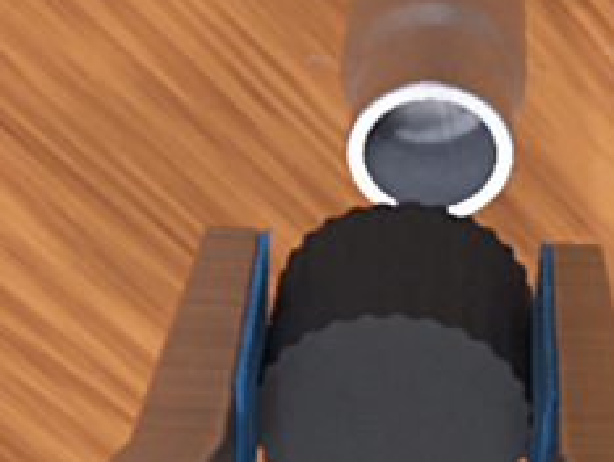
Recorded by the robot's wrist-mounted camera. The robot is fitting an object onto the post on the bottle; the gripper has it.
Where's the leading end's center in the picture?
(405, 305)
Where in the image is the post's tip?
(430, 155)
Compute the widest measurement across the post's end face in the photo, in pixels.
168
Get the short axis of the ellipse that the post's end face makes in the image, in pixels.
137
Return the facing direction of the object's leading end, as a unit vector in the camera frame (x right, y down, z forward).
[-0.05, -0.52, 0.85]
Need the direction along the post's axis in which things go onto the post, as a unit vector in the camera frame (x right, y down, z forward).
[-0.08, -0.53, 0.84]
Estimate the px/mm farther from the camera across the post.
8.2
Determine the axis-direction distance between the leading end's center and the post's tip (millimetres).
25
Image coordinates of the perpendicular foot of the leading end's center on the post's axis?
(423, 309)
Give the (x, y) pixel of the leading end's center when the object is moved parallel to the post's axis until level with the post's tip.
(414, 151)
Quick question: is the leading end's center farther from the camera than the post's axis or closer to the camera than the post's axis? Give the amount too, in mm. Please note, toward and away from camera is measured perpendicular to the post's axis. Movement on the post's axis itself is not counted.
0 mm
